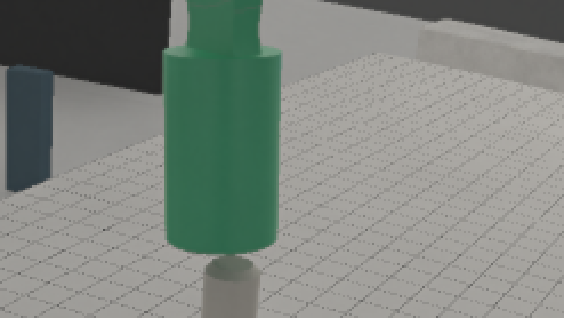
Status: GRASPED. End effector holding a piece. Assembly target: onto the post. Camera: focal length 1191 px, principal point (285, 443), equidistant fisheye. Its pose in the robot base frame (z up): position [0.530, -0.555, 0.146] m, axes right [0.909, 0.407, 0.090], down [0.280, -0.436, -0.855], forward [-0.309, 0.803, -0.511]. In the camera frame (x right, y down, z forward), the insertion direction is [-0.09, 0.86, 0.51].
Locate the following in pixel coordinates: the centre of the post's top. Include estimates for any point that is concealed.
(233, 263)
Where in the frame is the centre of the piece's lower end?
(221, 238)
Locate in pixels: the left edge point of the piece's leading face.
(165, 238)
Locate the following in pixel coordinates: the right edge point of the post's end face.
(253, 264)
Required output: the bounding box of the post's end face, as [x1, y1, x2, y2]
[212, 255, 253, 271]
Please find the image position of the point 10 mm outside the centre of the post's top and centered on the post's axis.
(239, 188)
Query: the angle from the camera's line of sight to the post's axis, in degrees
68°
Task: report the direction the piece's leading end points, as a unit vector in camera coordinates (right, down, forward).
[-0.02, 0.89, 0.45]
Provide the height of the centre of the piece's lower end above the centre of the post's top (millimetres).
3.3 mm
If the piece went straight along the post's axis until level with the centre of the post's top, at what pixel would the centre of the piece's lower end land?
(219, 263)
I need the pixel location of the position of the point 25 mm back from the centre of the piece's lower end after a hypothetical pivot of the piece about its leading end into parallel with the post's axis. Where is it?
(236, 43)
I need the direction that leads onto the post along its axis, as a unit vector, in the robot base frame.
[0.00, 0.00, -1.00]
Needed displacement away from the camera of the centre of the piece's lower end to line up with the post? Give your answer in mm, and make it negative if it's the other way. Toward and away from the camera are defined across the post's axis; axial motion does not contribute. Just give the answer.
0.3
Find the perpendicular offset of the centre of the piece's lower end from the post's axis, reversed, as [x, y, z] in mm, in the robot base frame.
[1.4, 1.0, 0.0]
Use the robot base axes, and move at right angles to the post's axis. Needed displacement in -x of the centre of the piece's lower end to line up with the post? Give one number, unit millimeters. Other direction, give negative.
-1.4
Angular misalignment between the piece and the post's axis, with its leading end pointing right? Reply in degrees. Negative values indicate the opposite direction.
4
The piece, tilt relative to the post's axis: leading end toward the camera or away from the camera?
Toward
